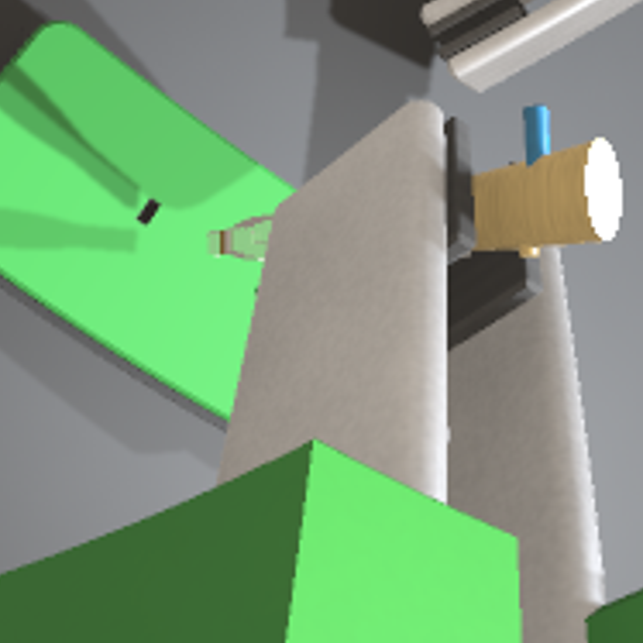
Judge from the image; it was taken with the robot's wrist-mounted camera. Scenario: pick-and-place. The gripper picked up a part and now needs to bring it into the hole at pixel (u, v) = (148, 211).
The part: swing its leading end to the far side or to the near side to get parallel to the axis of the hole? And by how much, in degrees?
Far side, 2 degrees

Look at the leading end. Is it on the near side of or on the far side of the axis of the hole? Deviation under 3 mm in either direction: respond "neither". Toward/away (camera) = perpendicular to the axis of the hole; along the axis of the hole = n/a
Far side

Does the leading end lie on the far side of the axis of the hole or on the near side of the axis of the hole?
Far side

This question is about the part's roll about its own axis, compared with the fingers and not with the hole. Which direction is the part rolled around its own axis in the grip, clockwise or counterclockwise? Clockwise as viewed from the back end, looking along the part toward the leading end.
Counterclockwise

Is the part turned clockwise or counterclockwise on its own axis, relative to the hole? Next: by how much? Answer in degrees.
Hard to tell from this view: somewhere between 10 degrees counterclockwise and 46 degrees counterclockwise. I'd look again from closer, or from another side.

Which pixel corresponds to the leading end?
(212, 243)

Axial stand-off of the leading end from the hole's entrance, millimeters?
9 mm

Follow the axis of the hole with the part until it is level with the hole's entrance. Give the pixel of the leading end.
(193, 242)

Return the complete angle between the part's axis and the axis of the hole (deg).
3 degrees
